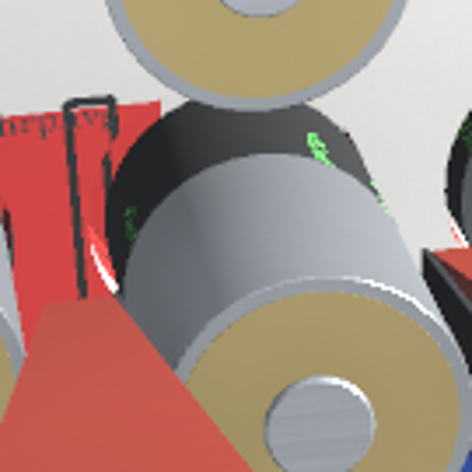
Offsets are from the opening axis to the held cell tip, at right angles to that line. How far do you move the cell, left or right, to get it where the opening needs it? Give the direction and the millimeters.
0.8 mm left
